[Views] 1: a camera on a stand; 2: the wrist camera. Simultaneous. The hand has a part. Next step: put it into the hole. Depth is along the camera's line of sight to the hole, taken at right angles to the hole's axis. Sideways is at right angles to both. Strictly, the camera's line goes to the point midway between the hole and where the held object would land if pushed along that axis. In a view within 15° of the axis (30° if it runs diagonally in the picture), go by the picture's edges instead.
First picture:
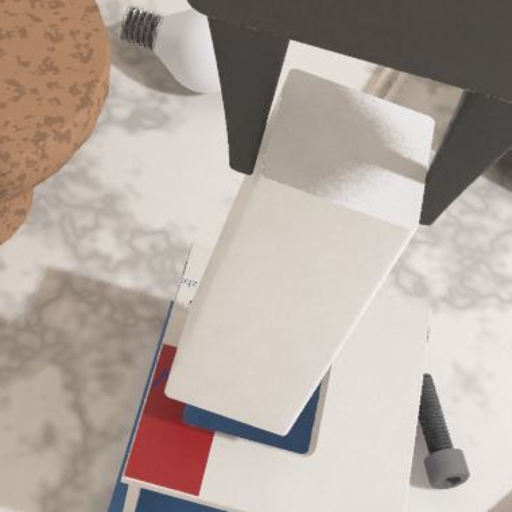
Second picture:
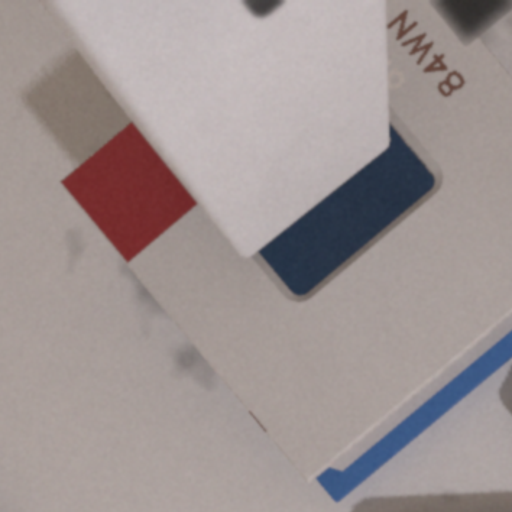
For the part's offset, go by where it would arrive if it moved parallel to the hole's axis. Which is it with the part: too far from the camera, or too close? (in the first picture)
Too close to the camera, 3.8 mm.

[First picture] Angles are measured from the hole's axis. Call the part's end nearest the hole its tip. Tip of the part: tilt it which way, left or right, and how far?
5.1° to the right

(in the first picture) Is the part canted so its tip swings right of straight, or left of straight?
Left

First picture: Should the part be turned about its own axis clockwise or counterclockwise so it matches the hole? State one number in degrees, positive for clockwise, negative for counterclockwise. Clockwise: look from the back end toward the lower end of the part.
-0.9

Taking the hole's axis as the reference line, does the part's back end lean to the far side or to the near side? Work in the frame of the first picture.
far side
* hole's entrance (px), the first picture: (258,381)
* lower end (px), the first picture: (239,363)
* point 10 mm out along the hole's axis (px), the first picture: (265,362)
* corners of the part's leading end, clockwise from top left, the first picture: (194,294), (309,334), (286,437), (163,395)
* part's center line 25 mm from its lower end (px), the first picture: (265,312)
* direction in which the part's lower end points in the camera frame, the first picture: [-0.26, 0.59, 0.76]
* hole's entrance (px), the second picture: (308,167)
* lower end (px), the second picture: (257,124)
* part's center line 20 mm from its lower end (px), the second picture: (237,73)
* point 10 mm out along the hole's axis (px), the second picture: (298,145)
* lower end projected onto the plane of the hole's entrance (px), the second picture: (272,150)
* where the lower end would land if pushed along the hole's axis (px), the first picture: (232,384)

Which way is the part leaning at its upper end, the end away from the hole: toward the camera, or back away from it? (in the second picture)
Toward the camera
